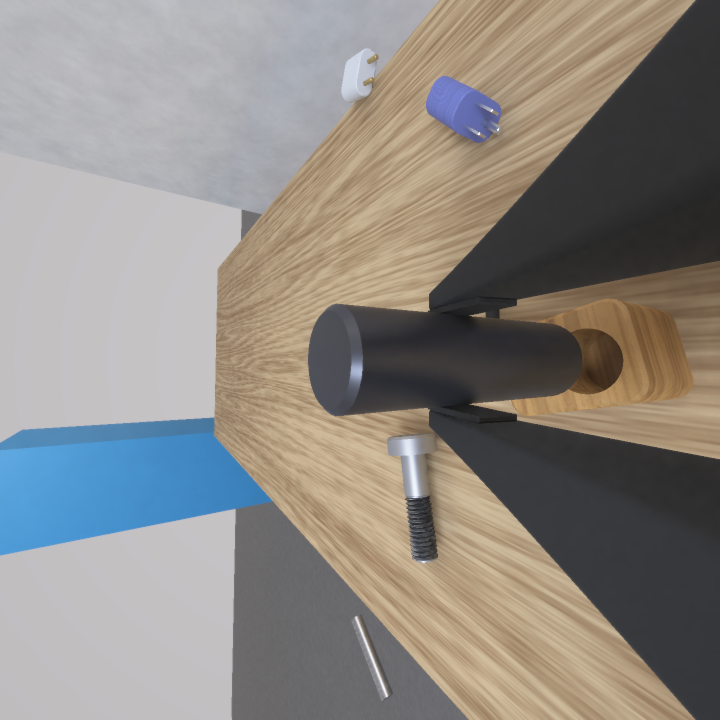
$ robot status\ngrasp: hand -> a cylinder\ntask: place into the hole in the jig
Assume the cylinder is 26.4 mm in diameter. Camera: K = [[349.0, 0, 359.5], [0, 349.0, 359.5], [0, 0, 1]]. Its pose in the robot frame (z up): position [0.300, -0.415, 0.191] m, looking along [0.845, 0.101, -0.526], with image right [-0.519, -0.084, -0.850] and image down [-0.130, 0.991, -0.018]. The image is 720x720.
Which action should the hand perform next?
It's lined up and straight, so push it straight in.
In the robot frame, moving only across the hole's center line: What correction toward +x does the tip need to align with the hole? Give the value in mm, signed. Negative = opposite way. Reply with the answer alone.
-0.1
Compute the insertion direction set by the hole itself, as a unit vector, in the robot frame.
[0.00, 0.00, -1.00]
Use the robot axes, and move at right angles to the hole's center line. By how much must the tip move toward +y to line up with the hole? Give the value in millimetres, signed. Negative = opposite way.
0.0
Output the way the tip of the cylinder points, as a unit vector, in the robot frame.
[-0.01, -0.02, -1.00]
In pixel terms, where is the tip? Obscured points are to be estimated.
[546, 359]
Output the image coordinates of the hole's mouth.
[584, 361]
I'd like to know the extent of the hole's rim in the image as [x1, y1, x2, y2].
[552, 328, 623, 394]
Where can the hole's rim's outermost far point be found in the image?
[552, 360]
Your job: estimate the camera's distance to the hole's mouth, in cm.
16.8 cm
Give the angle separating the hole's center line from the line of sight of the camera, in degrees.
25
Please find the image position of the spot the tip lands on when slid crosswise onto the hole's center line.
[546, 360]
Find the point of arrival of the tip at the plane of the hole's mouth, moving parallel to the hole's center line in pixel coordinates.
[584, 361]
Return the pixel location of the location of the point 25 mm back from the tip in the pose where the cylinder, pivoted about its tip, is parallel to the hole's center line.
[502, 358]
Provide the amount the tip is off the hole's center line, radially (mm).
0.1
